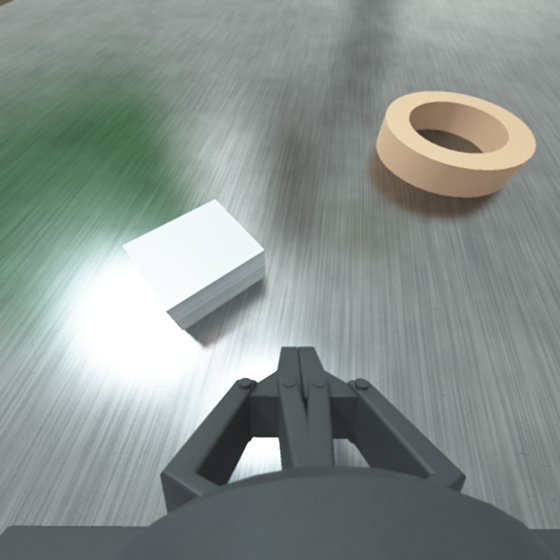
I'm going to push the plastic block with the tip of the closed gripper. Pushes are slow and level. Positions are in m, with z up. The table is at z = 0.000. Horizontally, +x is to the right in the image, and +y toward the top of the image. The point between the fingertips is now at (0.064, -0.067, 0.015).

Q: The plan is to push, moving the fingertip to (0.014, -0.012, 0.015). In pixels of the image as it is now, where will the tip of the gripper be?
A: (204, 265)

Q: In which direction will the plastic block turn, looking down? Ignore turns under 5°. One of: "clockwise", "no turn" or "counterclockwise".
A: no turn

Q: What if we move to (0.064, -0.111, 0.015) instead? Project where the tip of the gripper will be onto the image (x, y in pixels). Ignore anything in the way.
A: (301, 488)

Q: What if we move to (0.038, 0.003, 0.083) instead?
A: (232, 127)

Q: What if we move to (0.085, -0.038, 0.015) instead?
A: (335, 307)

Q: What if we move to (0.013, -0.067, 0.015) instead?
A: (183, 364)

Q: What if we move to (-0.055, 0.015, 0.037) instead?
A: (74, 199)
